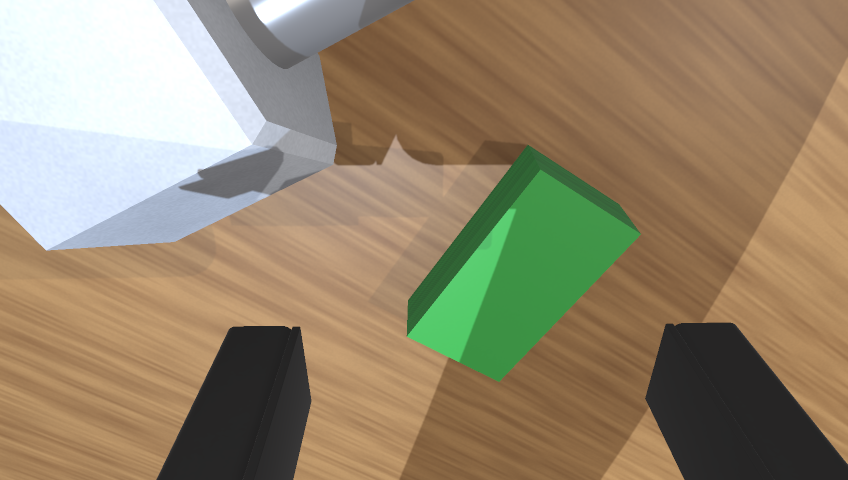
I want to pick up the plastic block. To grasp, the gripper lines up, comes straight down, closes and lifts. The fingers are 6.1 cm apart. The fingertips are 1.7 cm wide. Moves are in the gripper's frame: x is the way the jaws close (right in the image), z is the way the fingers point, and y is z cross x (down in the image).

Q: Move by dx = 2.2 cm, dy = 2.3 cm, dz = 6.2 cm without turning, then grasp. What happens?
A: A finger hits the plastic block on the way in.

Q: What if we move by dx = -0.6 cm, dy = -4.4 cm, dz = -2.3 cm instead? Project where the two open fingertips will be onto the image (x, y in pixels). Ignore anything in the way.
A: (147, 189) and (772, 184)

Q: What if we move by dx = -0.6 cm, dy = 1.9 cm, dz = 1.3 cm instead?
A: (301, 387) and (587, 385)
